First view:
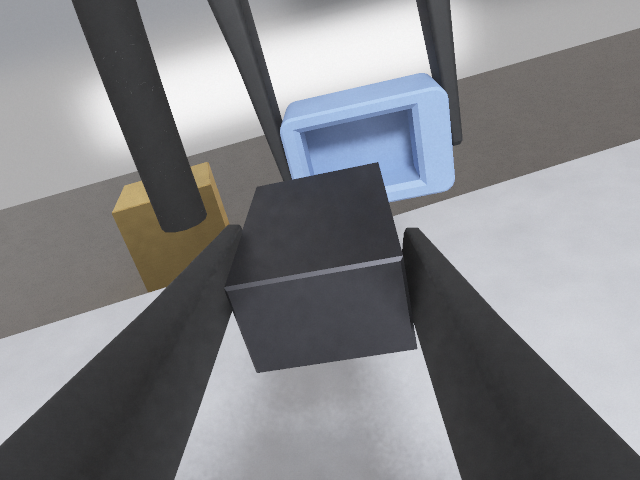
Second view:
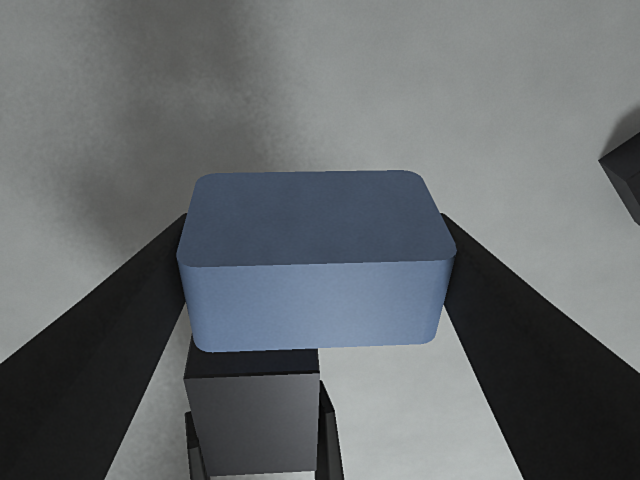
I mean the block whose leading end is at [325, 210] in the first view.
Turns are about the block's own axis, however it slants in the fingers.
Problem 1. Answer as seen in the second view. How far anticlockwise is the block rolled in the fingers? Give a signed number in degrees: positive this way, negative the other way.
-13
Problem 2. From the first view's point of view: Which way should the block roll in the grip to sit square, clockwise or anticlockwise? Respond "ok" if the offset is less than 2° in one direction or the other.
clockwise
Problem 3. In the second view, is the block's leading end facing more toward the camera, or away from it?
toward
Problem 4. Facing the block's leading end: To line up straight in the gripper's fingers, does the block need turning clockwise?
no
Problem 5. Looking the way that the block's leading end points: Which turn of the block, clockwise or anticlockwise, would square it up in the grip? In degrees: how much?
13° clockwise
